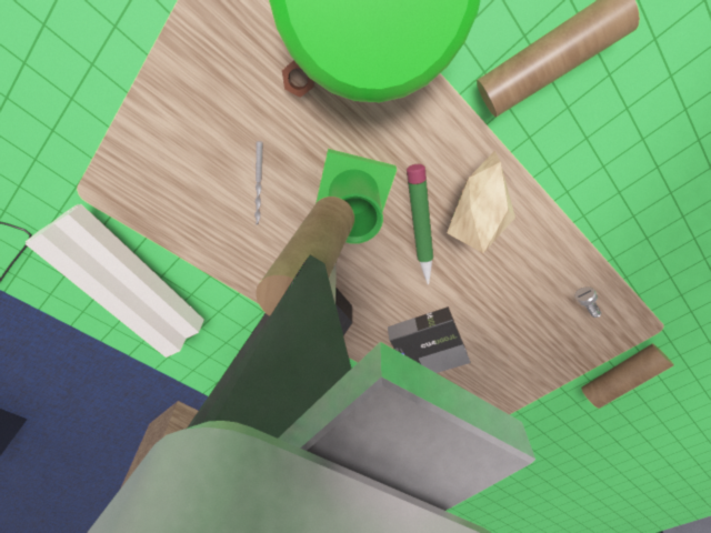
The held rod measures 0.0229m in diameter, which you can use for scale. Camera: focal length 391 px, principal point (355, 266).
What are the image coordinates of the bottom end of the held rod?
(333, 216)

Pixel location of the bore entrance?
(355, 219)

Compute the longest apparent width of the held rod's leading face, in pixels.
43

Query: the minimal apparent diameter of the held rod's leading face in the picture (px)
37

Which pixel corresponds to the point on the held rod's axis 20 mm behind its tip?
(323, 234)

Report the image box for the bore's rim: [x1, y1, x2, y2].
[332, 199, 377, 238]

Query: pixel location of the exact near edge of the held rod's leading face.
(333, 196)

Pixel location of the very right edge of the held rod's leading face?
(354, 218)

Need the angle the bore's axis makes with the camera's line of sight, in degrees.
29

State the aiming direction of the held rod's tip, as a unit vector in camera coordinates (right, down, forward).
[0.20, -0.53, 0.82]

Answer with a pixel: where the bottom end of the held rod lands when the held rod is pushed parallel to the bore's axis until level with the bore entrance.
(333, 206)

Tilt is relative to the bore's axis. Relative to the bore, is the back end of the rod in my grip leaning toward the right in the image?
No

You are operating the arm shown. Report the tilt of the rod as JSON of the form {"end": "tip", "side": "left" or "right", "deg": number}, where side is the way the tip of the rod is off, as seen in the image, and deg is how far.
{"end": "tip", "side": "right", "deg": 13}

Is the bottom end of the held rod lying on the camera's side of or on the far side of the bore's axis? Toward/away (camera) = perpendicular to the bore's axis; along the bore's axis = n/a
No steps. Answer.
camera's side

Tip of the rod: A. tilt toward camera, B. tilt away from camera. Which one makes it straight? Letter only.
A

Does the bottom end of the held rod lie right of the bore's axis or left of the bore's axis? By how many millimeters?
12 mm left

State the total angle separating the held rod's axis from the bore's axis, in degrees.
13
